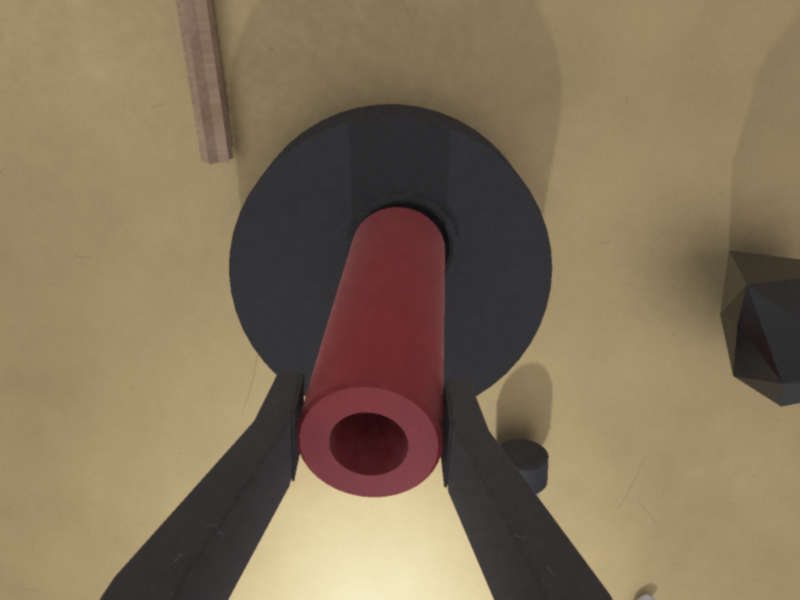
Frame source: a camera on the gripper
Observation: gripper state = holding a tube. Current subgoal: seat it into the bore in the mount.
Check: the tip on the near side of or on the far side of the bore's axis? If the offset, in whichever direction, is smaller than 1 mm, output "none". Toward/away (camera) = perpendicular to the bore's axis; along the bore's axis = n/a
none

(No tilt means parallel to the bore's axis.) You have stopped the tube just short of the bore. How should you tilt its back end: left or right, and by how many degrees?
Right, 4°

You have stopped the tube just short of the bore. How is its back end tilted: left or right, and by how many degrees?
Left, 4°

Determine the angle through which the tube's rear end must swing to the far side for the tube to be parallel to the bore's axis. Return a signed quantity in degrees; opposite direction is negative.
-5

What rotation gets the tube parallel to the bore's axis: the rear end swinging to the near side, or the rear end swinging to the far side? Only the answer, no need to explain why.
Near side
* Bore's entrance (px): (403, 249)
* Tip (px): (398, 251)
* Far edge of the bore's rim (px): (405, 292)
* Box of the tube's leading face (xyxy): [352, 207, 444, 292]
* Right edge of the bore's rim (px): (450, 247)
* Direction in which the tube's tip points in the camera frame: [0.06, -0.46, 0.88]
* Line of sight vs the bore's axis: 18°
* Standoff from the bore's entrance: 3.2 mm
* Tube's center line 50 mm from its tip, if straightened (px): (399, 302)
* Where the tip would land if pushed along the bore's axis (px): (398, 248)
